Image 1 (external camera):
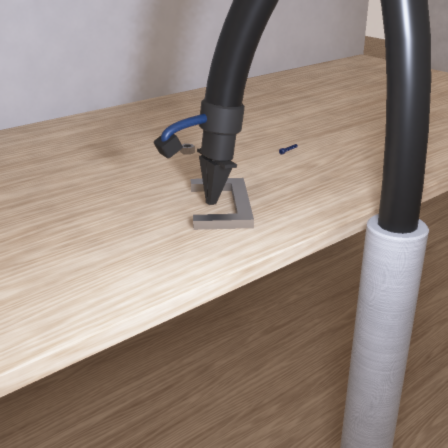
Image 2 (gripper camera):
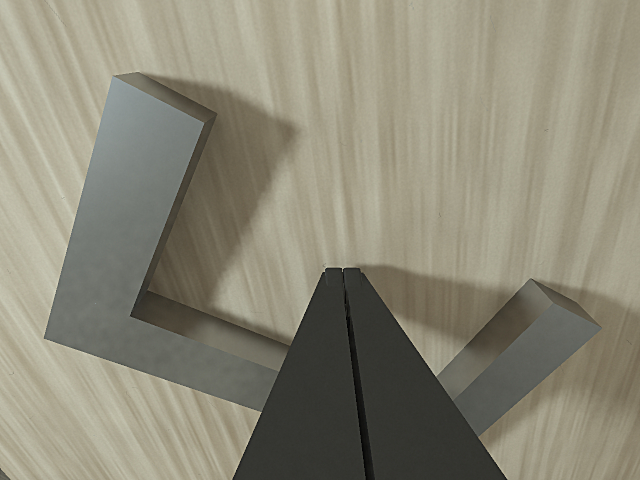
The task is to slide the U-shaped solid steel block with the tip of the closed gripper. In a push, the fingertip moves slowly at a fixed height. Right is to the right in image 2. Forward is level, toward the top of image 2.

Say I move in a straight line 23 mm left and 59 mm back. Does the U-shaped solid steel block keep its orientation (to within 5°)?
Yes.

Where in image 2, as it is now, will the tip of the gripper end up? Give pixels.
(283, 401)

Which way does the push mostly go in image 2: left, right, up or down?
down

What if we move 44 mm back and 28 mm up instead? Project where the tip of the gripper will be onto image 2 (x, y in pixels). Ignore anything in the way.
(343, 440)

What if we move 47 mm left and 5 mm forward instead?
(202, 272)
